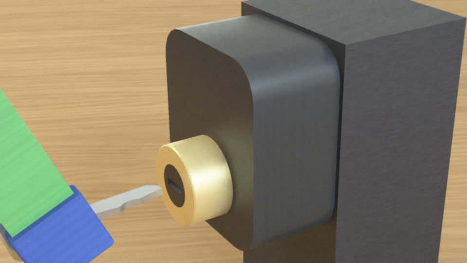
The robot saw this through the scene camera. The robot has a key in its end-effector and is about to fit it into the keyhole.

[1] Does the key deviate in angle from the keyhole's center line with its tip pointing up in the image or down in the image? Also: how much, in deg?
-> Up, 3°

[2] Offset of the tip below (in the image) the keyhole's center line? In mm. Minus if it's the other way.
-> 0

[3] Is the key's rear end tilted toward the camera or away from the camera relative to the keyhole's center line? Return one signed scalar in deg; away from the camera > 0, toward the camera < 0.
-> 4

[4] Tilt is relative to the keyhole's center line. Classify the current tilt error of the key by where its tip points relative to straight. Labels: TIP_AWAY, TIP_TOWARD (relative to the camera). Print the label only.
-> TIP_TOWARD
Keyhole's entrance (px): (174, 185)
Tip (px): (160, 189)
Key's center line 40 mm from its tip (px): (34, 233)
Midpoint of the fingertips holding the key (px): (60, 238)
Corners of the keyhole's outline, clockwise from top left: (167, 176), (180, 187), (180, 195), (168, 184)
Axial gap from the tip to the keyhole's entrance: 5 mm
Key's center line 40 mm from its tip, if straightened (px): (34, 226)
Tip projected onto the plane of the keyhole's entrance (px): (174, 185)
